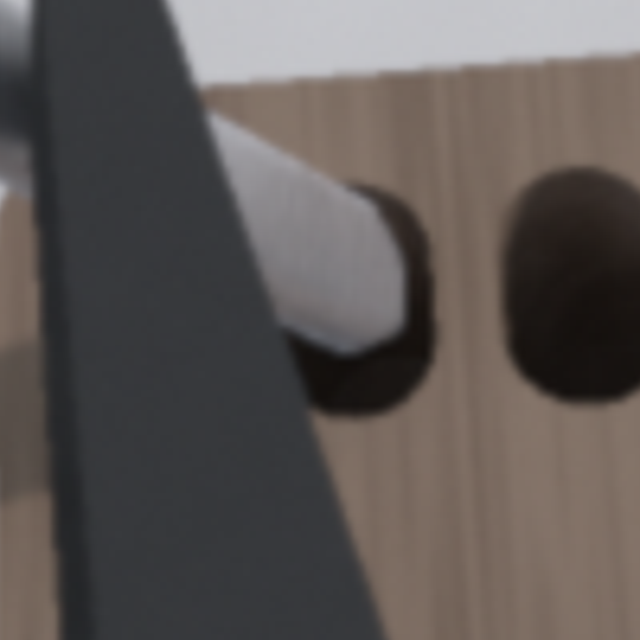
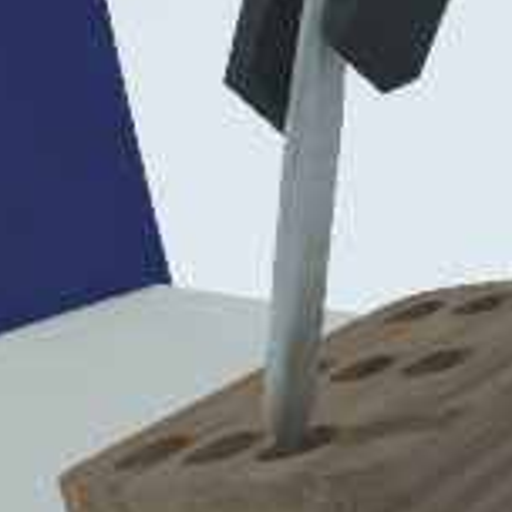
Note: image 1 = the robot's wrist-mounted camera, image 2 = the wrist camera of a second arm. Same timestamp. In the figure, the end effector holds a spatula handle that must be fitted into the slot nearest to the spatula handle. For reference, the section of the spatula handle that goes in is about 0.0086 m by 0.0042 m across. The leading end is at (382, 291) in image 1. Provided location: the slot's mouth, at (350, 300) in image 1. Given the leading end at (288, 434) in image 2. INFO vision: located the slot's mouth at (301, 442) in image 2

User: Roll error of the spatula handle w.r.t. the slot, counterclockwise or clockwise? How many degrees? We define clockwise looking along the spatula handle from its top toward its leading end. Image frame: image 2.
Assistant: 0°
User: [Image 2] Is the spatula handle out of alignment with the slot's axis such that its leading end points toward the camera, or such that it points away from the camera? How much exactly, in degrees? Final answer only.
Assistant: 14° away
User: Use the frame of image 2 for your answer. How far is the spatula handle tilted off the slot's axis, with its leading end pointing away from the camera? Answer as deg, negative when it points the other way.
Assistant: +14
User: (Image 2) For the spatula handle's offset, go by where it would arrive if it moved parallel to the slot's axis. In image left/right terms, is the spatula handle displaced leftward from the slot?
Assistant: Yes
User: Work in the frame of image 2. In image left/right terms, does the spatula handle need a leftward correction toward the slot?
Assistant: No
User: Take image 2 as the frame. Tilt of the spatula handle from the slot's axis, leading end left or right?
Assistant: Left
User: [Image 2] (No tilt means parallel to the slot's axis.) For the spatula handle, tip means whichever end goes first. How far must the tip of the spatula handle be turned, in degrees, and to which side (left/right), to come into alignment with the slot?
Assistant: 17 degrees, right
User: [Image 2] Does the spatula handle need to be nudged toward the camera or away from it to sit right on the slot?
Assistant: Toward it
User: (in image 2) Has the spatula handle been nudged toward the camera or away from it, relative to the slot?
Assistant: Away from it
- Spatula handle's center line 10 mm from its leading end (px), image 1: (296, 246)
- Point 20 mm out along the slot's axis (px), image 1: (314, 182)
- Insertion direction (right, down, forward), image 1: [0.21, 0.39, 0.90]
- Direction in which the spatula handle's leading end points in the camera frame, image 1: [0.55, 0.32, 0.77]
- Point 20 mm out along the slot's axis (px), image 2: (262, 288)
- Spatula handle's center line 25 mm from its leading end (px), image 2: (302, 246)
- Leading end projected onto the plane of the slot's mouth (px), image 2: (290, 443)
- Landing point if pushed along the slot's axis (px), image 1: (383, 297)
